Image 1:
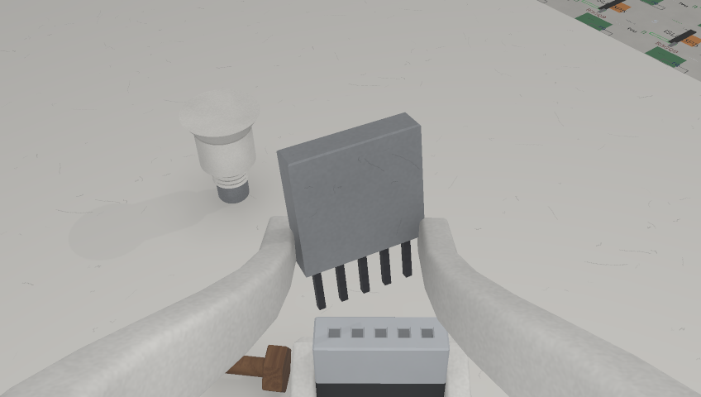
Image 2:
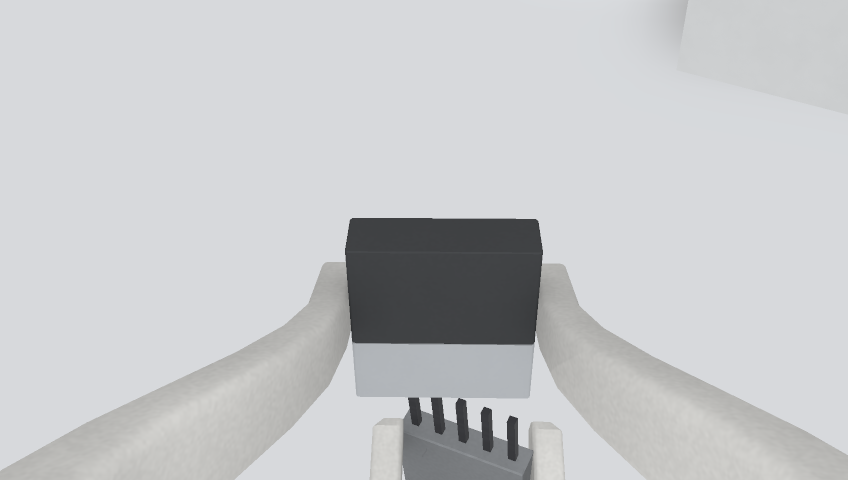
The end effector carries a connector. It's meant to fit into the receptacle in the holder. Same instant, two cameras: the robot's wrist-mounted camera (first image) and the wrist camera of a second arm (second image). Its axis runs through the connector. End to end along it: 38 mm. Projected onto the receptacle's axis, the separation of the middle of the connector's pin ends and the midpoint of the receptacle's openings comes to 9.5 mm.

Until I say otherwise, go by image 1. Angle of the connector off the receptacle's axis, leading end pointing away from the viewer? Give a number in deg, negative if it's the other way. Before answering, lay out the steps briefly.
If it were straight, the connector would be seen about 41° from end-on
It's seen about 47° from end-on
Its tail end leans 47 - 41 = 6° away from the viewer, so its leading end points toward the viewer
So: -6

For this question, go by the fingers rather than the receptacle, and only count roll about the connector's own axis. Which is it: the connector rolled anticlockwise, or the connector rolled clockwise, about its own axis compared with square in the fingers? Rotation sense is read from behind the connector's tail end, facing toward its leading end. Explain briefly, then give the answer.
Across its leading end, its midline runs from (318, 308) to (410, 273)
Square in the fingers, that would run from (314, 293) to (416, 287)
So it's rolled about 25° anticlockwise
So: Anticlockwise

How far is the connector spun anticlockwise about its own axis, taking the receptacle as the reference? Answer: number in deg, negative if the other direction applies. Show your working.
Across its leading end, its midline runs from (318, 308) to (410, 273)
Matched to the receptacle, that would run from (314, 292) to (416, 287)
So it's rolled about 25° anticlockwise
So: 25

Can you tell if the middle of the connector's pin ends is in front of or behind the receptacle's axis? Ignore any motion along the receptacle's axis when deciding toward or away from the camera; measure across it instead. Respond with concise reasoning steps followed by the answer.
Image 1: leading end at (365, 290), receptacle at (380, 332)
Image 2: leading end at (460, 402), receptacle at (442, 379)
Let g be the gap along the axis, d the offset away from image 1's camera, and s the offset to the right in image 1
s ≈ -3.4 mm
In image 1 it looks 8.7 mm out along the axis: 0.62 g + 0.79 d + 0.01 s = 8.7
In image 2 it looks 4.0 mm out along the axis: 0.7 g - 0.71 d + 0.01 s = 4.0
Solving: g = 9.5 mm, d = 3.6 mm
So: Behind

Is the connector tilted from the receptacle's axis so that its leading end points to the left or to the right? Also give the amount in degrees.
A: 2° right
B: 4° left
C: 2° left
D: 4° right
D

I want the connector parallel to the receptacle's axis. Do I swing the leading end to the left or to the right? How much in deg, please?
Left, 4°
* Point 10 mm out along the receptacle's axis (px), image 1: (381, 302)
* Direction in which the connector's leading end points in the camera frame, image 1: [0.09, 0.81, 0.57]
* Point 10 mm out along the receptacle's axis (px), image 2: (442, 419)
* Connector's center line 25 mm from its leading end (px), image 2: (467, 478)
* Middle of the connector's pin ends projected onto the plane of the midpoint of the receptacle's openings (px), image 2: (461, 364)
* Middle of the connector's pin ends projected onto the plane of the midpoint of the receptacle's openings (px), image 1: (365, 318)

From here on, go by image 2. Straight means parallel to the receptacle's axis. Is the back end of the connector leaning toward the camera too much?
No

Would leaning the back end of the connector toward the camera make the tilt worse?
No
